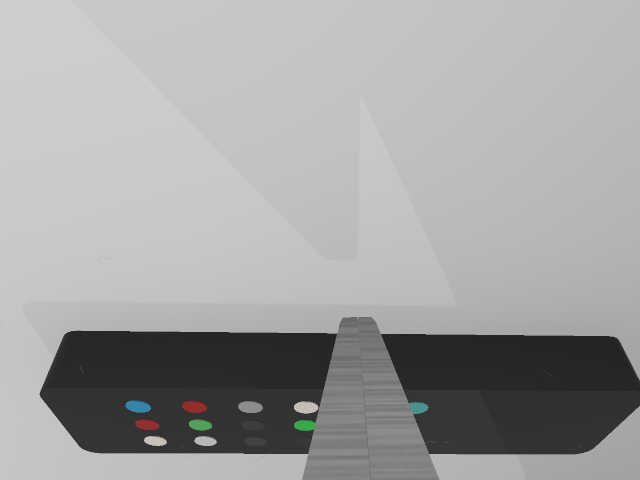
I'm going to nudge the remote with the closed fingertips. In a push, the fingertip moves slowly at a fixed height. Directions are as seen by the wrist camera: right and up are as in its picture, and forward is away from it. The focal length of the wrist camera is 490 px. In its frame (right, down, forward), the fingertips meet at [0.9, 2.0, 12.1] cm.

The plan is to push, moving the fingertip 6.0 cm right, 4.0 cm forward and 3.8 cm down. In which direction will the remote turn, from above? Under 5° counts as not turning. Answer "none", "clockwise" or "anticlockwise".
clockwise

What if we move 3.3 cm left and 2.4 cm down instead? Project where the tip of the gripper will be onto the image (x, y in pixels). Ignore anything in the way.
[223, 418]

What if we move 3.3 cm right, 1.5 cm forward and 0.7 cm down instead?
[472, 336]

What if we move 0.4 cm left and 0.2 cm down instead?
[342, 331]
